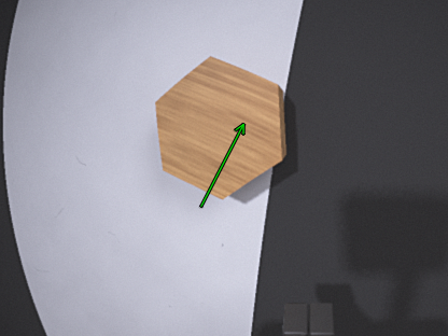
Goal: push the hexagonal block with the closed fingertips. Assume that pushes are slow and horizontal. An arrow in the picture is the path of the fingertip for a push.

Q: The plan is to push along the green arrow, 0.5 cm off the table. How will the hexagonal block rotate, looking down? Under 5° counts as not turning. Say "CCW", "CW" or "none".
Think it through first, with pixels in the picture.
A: The push goes from (201, 206) to (243, 124).
In the picture, it goes mostly up.
The center of mass is at (222, 127). Projected to the push's height, it's at (226, 126).
The push's line passes right of the center of mass.
Pushing up, right of the center of mass, turns it counterclockwise.
Answer: CCW
